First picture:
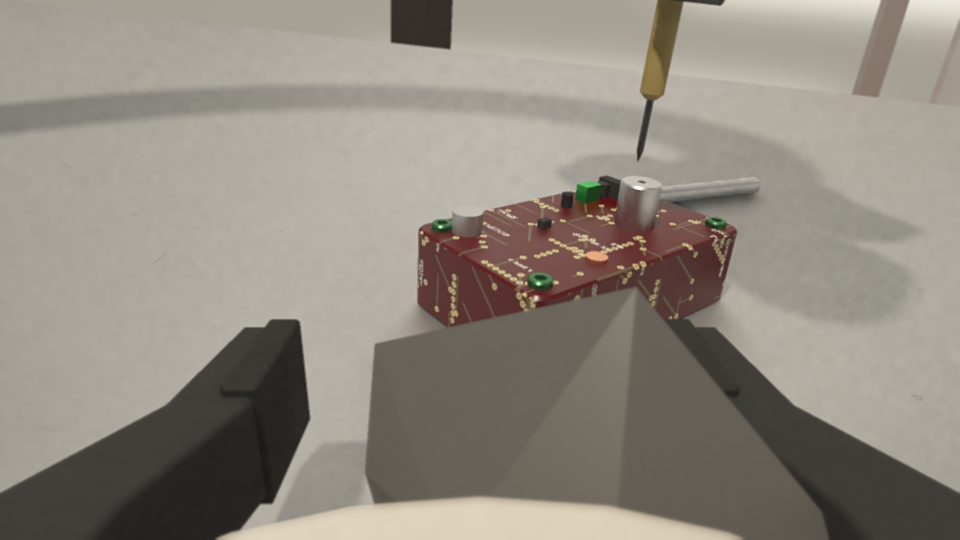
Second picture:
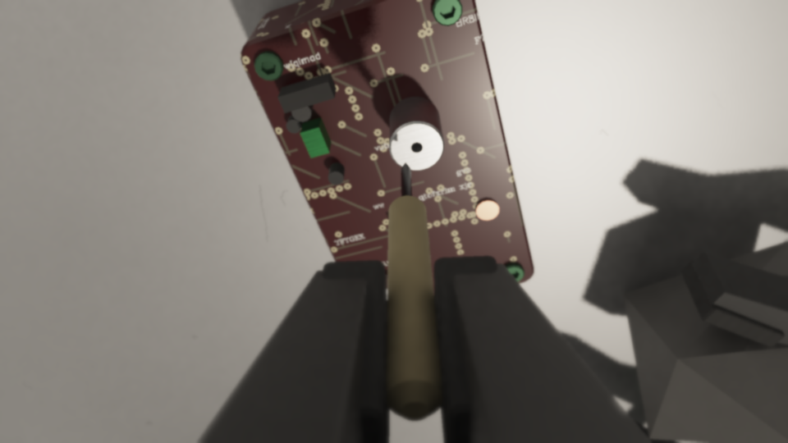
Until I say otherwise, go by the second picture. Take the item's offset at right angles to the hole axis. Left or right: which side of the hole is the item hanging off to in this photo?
left
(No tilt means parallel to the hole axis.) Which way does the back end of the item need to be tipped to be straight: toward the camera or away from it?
The back end needs to be tipped away from the camera.
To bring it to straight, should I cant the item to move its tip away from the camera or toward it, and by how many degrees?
Tip toward the camera, 2°
